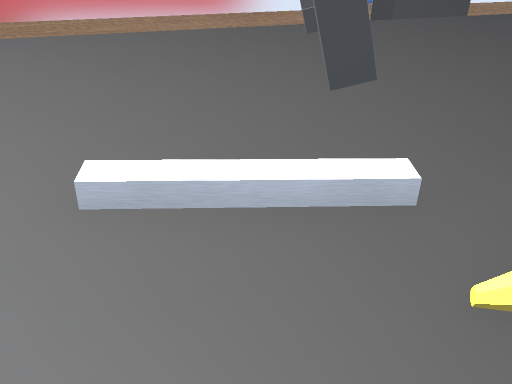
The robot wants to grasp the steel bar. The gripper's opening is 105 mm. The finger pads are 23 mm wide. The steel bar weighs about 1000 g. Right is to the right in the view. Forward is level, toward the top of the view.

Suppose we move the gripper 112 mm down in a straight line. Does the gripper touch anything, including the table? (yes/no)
yes
